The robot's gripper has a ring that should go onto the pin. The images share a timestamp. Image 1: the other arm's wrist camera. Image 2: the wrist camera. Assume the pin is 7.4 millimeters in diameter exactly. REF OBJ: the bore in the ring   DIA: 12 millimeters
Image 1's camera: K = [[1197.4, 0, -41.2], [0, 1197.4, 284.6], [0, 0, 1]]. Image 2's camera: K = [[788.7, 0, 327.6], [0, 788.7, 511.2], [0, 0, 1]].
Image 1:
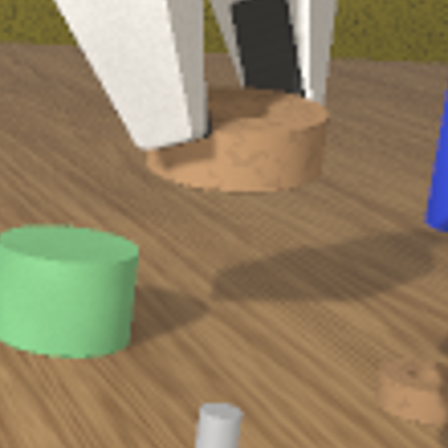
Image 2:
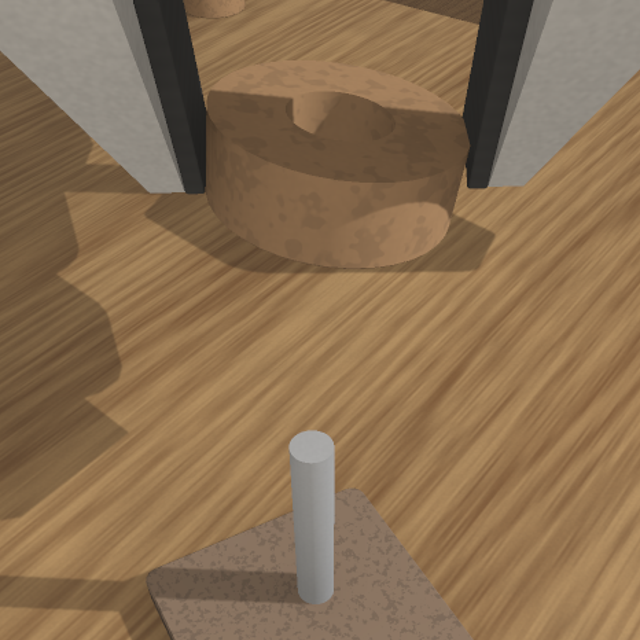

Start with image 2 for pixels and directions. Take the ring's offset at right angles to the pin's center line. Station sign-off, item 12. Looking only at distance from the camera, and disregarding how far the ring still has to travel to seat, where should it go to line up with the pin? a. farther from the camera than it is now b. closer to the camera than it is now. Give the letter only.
a
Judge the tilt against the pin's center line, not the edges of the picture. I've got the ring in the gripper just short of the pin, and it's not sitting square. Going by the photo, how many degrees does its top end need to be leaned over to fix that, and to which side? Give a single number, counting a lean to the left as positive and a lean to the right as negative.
7.6°
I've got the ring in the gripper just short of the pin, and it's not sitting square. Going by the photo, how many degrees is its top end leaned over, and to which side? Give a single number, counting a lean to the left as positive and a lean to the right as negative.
-7.6°
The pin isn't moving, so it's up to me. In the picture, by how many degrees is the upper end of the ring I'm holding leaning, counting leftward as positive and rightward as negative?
-7.6°
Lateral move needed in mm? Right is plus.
-3 mm
